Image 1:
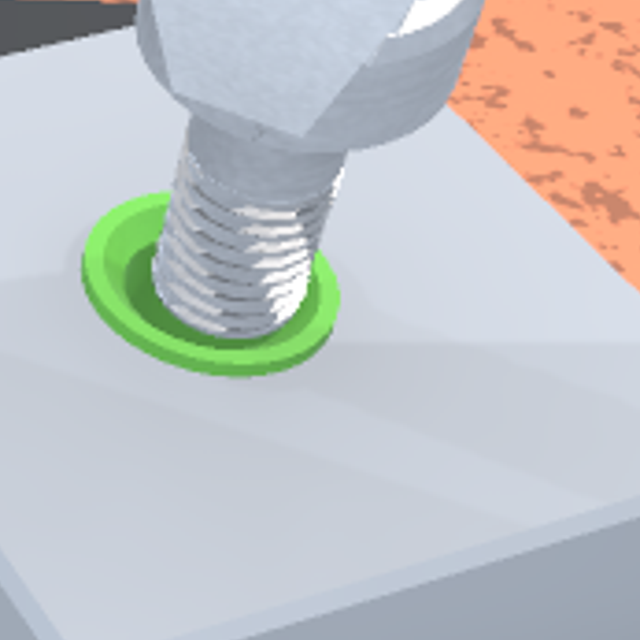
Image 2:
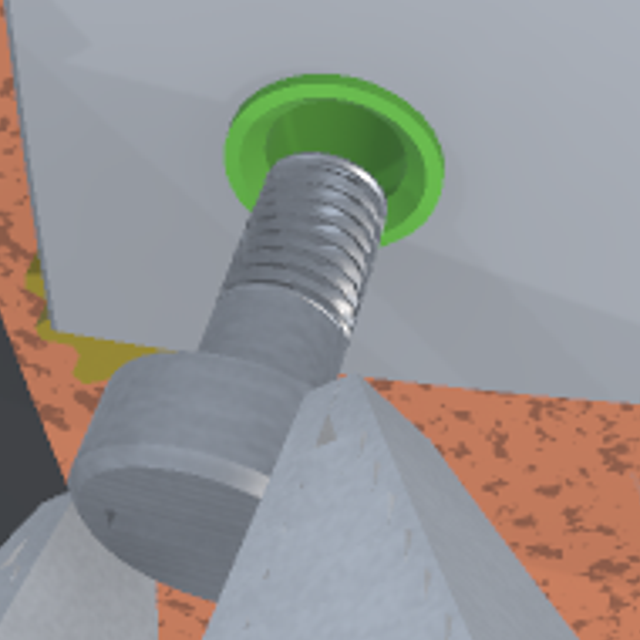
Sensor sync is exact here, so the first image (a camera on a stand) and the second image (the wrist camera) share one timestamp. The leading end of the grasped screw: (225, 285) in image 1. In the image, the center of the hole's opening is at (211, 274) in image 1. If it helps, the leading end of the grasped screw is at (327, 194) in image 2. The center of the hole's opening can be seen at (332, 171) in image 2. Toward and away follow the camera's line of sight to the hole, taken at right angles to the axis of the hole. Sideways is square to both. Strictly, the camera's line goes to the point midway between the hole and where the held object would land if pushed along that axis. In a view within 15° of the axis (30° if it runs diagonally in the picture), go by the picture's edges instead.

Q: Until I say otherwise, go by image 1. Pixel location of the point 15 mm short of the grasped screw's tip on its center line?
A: (261, 158)
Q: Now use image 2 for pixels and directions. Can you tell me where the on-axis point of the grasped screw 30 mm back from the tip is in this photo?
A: (234, 462)
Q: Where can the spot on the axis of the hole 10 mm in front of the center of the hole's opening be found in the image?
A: (315, 247)
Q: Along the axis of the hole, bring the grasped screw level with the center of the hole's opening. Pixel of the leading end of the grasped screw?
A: (328, 188)
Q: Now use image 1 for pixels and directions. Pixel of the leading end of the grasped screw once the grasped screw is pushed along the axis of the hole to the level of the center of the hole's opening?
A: (223, 292)
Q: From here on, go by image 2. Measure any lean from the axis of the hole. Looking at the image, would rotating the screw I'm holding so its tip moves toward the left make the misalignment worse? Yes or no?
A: No
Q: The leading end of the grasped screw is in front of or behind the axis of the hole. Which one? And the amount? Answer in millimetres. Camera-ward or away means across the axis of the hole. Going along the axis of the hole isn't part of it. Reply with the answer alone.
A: Behind, 2 mm
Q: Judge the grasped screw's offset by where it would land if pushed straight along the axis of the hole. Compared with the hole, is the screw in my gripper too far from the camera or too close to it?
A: It's too far from the camera.
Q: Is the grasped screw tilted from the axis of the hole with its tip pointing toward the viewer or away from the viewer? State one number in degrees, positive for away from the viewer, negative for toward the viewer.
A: -5
